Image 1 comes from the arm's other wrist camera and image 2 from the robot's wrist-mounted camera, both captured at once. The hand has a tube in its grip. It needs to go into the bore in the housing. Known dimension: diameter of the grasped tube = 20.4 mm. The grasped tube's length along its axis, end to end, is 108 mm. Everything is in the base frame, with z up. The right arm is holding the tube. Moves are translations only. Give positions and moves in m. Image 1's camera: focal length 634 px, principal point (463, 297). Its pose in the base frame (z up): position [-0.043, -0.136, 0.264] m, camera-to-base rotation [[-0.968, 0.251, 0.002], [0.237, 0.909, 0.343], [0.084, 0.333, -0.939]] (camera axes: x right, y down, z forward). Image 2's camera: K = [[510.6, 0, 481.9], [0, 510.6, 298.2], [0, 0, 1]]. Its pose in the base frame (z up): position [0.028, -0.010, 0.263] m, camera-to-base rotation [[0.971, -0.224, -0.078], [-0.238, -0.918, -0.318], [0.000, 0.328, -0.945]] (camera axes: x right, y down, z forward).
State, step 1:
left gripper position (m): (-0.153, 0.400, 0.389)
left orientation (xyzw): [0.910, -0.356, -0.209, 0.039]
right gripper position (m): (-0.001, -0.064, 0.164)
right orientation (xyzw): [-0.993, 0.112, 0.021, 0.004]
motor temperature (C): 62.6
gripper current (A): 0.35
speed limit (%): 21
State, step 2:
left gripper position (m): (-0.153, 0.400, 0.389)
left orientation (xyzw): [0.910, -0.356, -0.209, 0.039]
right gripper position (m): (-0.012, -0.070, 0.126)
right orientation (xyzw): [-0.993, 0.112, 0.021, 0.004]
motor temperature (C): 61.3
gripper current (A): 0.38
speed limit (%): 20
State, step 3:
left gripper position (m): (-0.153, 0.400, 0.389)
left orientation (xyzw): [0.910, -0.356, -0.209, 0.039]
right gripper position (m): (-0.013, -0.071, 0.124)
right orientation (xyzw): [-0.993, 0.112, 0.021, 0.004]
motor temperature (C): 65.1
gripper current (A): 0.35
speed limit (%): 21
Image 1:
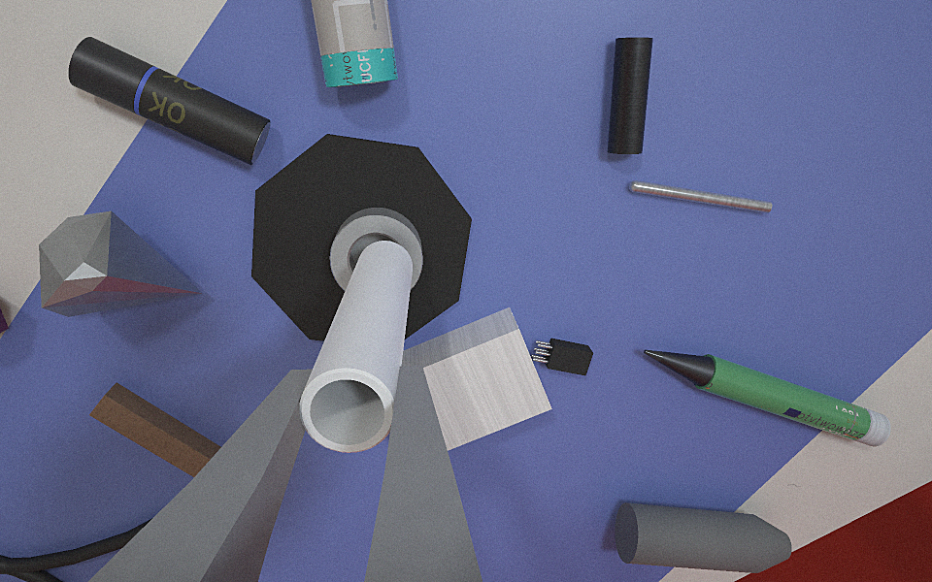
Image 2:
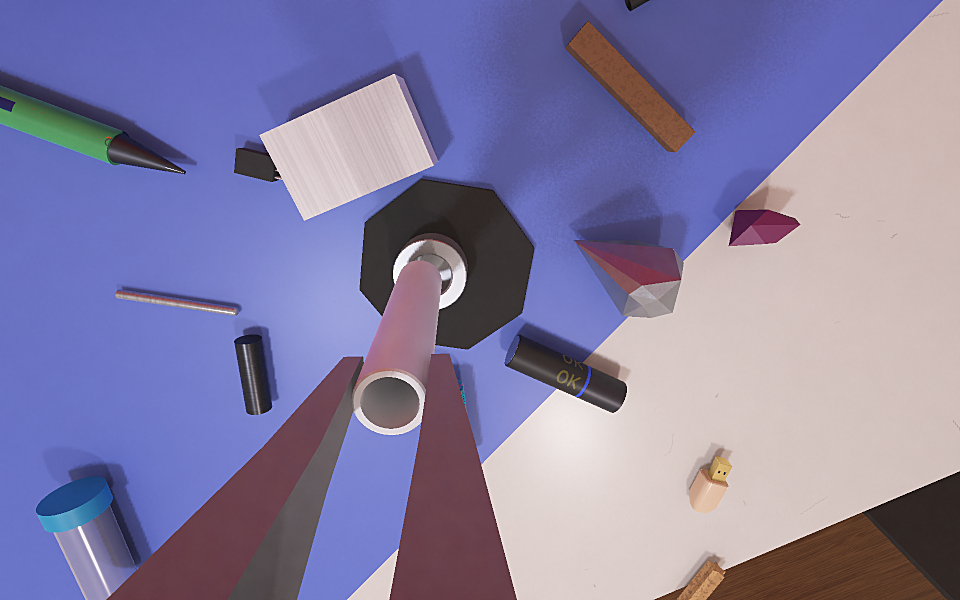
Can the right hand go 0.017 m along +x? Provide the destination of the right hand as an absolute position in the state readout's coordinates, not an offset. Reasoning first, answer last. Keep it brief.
Now at (-0.013, -0.071, 0.124)
Move by (0.017, 0.000, 0.000)
x: -0.013 + 0.017 = 0.004
y: -0.071 + 0.000 = -0.071
z: 0.124 + 0.000 = 0.124
Answer: (0.004, -0.071, 0.124)

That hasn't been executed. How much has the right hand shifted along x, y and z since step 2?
(-0.001, -0.001, -0.002)

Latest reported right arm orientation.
[-0.993, 0.112, 0.021, 0.004]

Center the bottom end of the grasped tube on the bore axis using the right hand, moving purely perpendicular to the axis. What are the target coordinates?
(-0.009, -0.072, 0.124)
